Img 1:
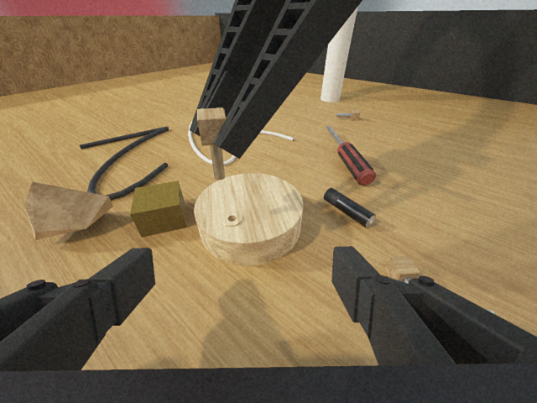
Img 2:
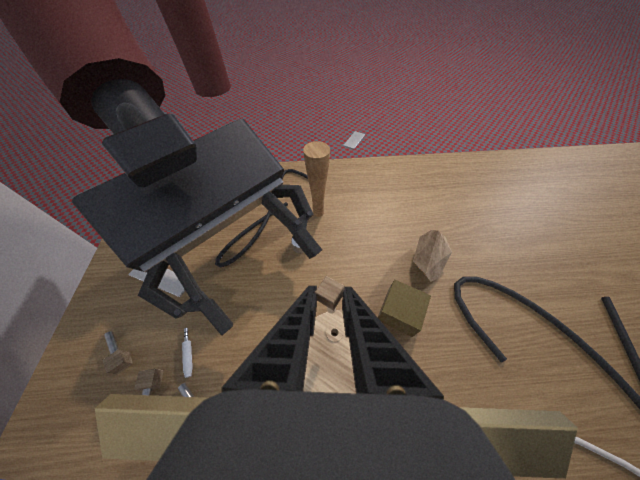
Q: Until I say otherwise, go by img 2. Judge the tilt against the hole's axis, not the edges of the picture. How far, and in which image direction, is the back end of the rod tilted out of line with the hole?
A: 3° to the left
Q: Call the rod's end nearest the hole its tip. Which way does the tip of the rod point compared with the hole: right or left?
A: Right
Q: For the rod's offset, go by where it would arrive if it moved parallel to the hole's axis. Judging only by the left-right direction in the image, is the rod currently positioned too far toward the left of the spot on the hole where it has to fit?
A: Yes
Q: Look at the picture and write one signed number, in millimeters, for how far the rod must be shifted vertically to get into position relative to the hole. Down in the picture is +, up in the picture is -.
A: +7 mm
